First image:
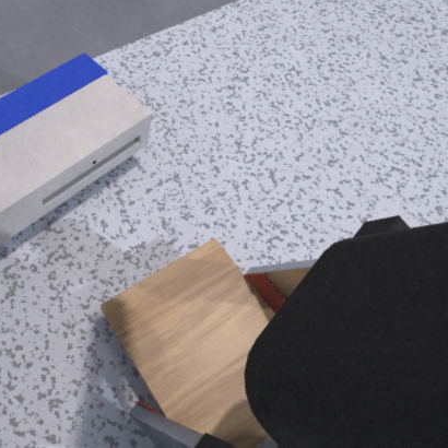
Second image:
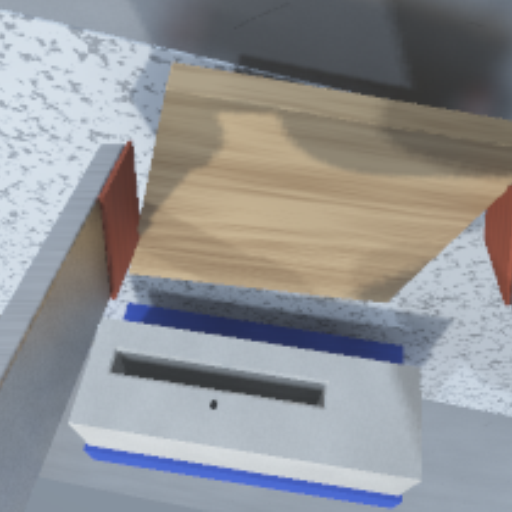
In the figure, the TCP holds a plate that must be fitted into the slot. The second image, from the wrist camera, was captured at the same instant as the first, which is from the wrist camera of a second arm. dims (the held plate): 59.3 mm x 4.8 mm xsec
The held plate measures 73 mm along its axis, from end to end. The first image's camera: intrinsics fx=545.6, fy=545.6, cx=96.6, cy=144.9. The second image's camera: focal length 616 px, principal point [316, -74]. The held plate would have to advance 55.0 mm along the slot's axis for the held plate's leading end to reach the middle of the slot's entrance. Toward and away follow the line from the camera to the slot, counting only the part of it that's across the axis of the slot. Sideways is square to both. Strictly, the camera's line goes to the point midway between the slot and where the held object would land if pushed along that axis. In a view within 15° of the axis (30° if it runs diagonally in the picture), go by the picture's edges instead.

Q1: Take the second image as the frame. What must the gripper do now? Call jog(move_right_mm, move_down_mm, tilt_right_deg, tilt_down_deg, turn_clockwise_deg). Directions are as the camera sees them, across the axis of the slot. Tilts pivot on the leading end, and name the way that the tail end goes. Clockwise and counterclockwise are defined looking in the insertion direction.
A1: jog(-10.1, 8.0, -10, 0, 5)
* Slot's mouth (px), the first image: [93, 169]
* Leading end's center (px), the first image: [159, 272]
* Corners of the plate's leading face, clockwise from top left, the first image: [99, 304], [215, 237], [213, 242], [100, 308]
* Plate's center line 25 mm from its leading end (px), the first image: [193, 321]
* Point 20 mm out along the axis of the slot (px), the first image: [122, 197]
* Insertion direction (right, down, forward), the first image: [-0.65, -0.60, 0.46]
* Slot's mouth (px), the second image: [218, 377]
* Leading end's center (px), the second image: [262, 277]
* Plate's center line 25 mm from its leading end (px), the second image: [289, 234]
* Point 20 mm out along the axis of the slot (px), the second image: [217, 358]
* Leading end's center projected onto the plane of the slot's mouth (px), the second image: [257, 345]
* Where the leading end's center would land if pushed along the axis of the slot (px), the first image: [78, 190]

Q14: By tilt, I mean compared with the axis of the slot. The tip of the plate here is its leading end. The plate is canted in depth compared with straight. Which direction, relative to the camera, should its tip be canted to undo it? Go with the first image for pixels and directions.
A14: Toward the camera

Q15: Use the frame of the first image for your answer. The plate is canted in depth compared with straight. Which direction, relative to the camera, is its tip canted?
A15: Away from the camera
